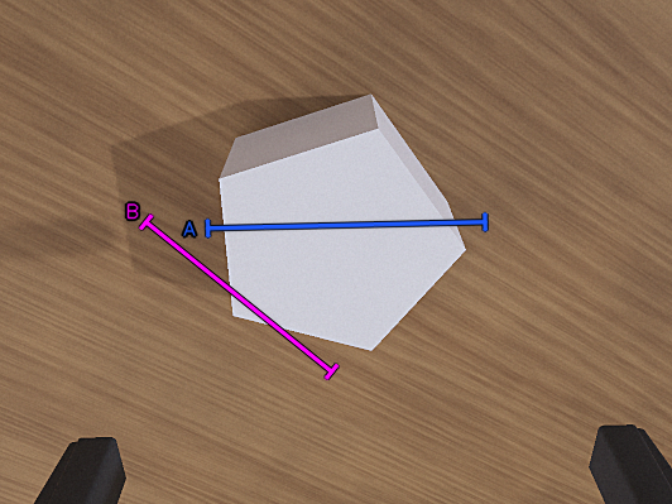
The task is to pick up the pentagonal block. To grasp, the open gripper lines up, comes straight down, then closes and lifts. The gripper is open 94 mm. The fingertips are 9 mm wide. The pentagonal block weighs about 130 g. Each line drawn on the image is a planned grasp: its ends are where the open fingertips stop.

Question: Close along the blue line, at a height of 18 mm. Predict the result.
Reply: It's held firmly, and lifts cleanly.
